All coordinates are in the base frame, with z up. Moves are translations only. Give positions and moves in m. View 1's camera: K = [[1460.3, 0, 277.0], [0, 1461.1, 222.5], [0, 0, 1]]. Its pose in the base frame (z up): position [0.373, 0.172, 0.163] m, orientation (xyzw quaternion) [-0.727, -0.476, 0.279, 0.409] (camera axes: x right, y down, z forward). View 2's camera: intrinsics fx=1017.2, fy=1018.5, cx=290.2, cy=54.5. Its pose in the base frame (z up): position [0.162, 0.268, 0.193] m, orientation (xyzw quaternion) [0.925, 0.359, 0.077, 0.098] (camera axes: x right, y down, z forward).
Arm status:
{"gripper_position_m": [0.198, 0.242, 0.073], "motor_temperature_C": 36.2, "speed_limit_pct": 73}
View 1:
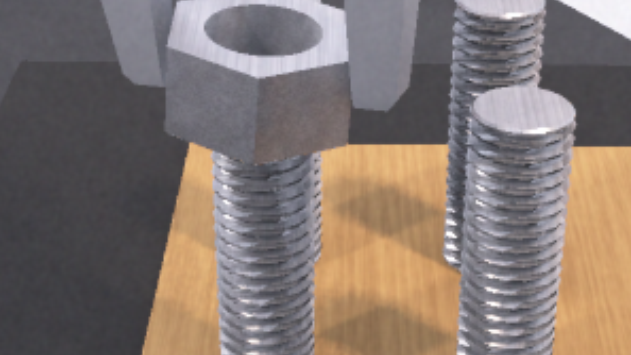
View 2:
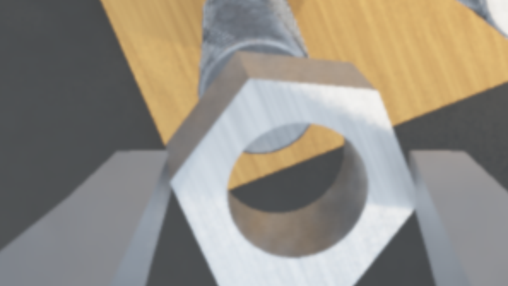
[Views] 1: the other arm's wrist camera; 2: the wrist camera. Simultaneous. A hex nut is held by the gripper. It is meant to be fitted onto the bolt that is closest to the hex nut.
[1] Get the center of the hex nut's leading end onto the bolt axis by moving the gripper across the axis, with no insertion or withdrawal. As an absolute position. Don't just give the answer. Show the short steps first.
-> Now at [0.198, 0.242, 0.073]
Move by [-0.006, 0.003, 0.000]
x: 0.198 - 0.006 = 0.192
y: 0.242 + 0.003 = 0.245
z: 0.073 + 0.000 = 0.073
Answer: [0.192, 0.245, 0.073]
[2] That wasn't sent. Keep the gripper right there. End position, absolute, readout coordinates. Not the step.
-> [0.198, 0.242, 0.073]
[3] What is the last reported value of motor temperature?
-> 36.2 C
